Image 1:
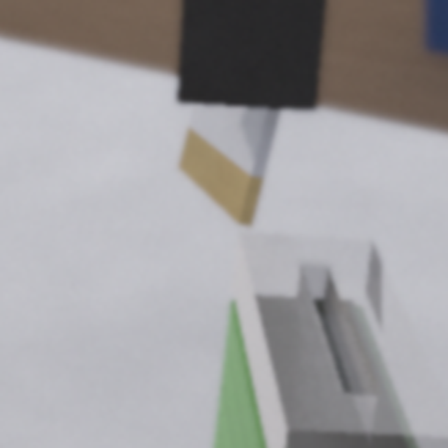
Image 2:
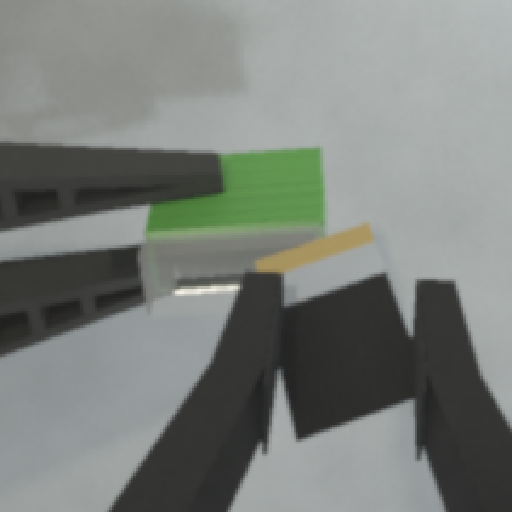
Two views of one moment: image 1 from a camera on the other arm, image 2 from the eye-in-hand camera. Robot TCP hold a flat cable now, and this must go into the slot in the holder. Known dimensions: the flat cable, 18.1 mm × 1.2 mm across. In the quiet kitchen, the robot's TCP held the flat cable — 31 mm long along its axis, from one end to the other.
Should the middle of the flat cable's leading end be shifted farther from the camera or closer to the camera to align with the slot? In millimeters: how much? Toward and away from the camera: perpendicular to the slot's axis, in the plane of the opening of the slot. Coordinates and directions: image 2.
Farther, 10.5 mm

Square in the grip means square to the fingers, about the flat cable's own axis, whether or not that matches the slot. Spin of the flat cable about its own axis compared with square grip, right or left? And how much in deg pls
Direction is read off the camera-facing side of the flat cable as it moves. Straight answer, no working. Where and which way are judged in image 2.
Left, 14°

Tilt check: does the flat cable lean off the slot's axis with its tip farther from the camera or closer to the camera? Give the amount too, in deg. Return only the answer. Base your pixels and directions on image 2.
Closer, 8°

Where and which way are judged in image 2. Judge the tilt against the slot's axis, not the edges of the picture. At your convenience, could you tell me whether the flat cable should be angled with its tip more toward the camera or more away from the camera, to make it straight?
Away

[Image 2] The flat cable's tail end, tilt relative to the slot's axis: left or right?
Right

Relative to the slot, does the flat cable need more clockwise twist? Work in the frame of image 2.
Yes.

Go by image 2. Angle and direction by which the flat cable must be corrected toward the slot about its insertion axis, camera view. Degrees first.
10° clockwise
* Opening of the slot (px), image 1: (335, 320)
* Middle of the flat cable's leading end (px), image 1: (212, 195)
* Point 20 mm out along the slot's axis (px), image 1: (367, 74)
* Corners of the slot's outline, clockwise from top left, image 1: (301, 260), (328, 262), (377, 392), (344, 390)
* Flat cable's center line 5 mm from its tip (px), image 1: (226, 138)
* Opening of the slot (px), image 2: (235, 281)
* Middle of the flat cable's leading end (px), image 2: (312, 244)
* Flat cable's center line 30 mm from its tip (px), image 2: (362, 412)
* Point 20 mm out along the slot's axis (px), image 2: (226, 374)
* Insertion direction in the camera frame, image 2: [-0.05, -0.41, 0.91]
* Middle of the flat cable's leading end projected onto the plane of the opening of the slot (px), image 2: (312, 229)
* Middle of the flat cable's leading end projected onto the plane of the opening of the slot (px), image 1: (207, 237)
